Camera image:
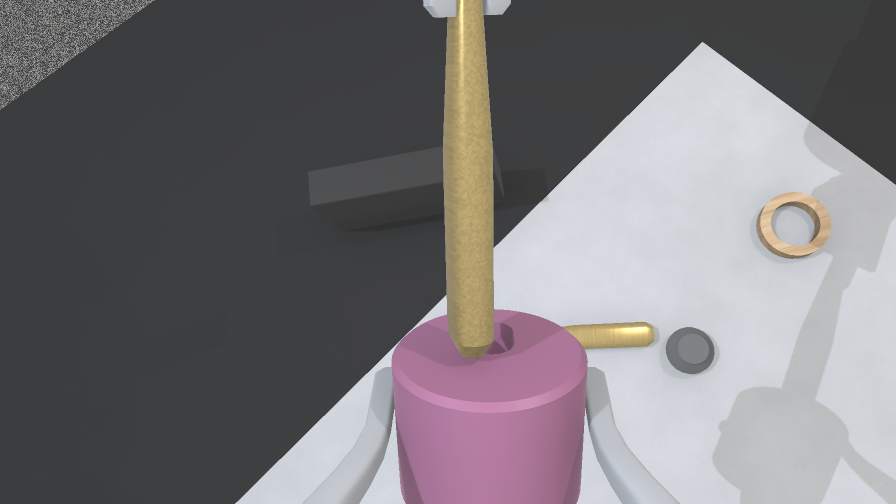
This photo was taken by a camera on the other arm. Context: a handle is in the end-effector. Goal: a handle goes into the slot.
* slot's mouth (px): (491, 337)
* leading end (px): (470, 350)
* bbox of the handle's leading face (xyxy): [457, 342, 484, 358]
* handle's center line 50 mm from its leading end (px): (466, 123)
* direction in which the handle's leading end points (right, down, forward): [0.02, 0.96, 0.28]
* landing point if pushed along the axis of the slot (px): (470, 358)
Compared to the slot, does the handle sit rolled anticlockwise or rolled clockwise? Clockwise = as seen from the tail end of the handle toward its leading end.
anticlockwise
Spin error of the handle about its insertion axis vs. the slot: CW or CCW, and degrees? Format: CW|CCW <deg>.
CCW 18
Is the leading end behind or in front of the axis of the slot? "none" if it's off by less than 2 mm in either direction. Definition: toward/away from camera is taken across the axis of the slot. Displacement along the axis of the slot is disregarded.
in front
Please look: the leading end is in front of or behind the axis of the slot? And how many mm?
in front, 9.8 mm
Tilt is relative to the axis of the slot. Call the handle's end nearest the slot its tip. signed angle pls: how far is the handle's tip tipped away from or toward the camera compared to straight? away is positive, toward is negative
-5°
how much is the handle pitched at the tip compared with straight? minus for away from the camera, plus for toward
+5°
